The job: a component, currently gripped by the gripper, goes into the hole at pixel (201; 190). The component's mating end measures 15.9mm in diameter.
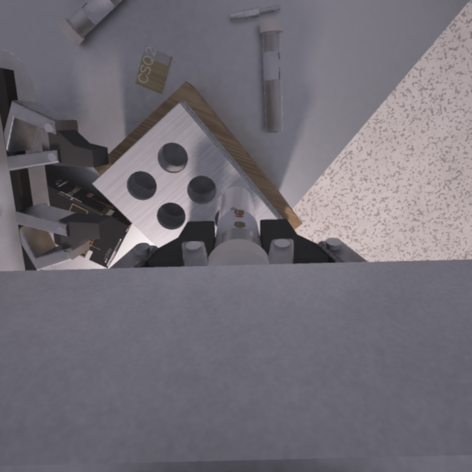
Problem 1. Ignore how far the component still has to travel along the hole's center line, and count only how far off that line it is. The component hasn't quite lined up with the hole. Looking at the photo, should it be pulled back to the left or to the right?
It should be pulled back to the left.
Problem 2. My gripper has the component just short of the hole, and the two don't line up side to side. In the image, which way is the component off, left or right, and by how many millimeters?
Right, 18.4 mm
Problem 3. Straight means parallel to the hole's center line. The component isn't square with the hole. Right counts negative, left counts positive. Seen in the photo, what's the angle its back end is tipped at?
3°
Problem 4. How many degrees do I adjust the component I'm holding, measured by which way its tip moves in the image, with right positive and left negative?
-3°
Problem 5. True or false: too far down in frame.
False
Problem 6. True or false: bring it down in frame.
True
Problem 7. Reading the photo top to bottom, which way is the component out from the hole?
Toward the top
